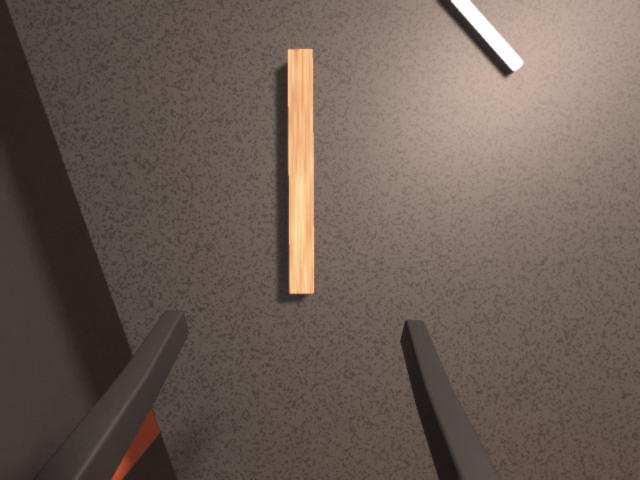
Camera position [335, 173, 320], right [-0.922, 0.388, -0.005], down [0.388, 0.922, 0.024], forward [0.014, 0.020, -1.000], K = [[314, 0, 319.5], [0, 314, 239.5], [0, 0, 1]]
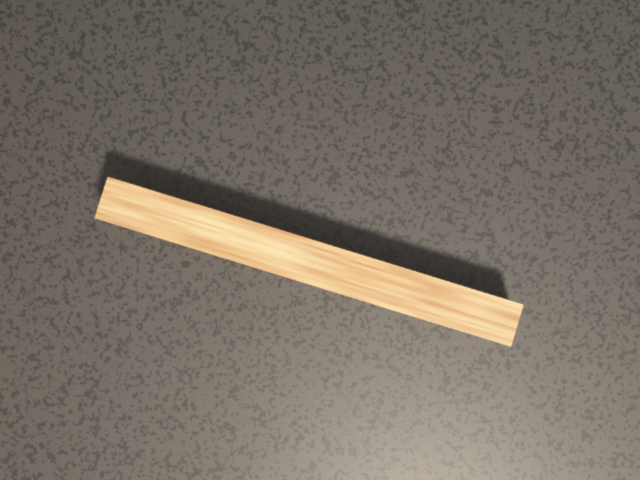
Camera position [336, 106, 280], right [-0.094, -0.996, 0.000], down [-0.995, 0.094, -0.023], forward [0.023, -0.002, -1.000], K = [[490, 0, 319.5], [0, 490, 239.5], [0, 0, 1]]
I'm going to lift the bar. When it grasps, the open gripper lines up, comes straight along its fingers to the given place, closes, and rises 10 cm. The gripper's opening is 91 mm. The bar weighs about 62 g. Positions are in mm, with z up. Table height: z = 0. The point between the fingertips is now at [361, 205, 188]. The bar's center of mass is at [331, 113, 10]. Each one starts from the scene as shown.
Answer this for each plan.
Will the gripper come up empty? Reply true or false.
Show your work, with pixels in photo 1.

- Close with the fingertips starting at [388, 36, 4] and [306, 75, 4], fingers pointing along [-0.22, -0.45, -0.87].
Open fingertips: [219, 126] and [310, 130]
Their height above the table: 4 mm
Way in: a finger hits the bar at [312, 143].
Answer: true

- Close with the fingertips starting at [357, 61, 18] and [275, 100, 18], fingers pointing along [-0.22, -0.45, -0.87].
Open fingertips: [254, 133] and [350, 137]
Their height above the table: 18 mm
Way in: clear.
The fingers overlap it by 6 mm from their tips.
Width at the pads: 23 mm
Once gripped, the pads press on it head-on.
Weight: about 62 g
Center of mass: [301, 174]
The pads can hold that.
Answer: false

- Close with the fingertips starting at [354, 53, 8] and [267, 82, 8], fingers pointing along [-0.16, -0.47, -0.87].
Open fingertips: [256, 127] and [348, 120]
Their height above the table: 8 mm
Way in: clear.
The fingers overlap it by 17 mm from their tips.
Width at the pads: 23 mm
Once gripped, the pads press on it about 5° from head-on.
Weight: about 62 g
Center of mass: [301, 174]
The pads can hold that.
Answer: false

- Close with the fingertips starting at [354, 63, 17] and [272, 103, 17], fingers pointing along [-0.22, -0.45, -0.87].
Open fingertips: [258, 134] and [353, 138]
Their height above the table: 17 mm
Way in: clear.
The fingers overlap it by 7 mm from their tips.
Width at the pads: 23 mm
Once gripped, the pads press on it head-on.
Weight: about 62 g
Center of mass: [301, 174]
The pads can hold that.
Answer: false

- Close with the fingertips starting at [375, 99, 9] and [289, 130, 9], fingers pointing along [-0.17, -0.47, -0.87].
Open fingertips: [255, 179] and [347, 174]
Their height above the table: 9 mm
Way in: clear.
The fingers overlap it by 17 mm from their tips.
Width at the pads: 23 mm
Once gripped, the pads press on it head-on.
Weight: about 62 g
Center of mass: [301, 174]
The pads can hold that.
Answer: false

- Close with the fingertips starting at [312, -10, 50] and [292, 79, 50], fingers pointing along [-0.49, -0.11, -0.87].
Open fingertips: [262, 22] and [324, 110]
Their height above the table: 50 mm
Way in: clear.
Between the pads: nothing. They close 31 mm short of it.
Answer: true
